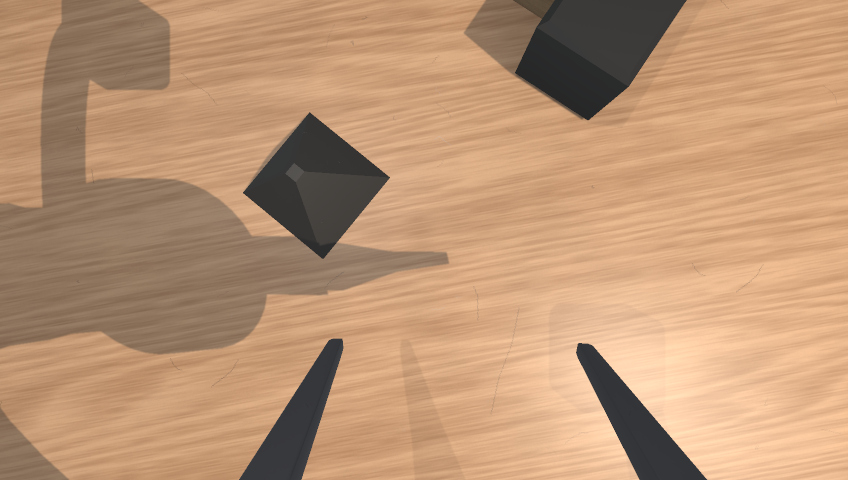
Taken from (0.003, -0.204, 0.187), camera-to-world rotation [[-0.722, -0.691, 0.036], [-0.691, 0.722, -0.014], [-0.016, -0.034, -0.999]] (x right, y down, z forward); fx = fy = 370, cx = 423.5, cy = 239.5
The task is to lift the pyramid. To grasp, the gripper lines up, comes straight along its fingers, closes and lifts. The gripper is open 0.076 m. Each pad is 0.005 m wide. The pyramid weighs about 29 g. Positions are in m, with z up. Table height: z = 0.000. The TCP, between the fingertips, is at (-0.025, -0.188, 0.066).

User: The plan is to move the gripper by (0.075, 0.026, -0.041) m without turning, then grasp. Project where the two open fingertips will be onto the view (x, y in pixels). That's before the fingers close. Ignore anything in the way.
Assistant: (202, 244) and (373, 246)

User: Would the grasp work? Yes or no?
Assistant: No

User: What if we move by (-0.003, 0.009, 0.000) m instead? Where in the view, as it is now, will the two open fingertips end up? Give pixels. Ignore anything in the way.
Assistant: (329, 369) and (563, 374)

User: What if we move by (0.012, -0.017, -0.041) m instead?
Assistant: (373, 273) and (547, 276)

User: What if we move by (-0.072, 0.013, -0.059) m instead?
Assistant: (459, 438) and (619, 442)
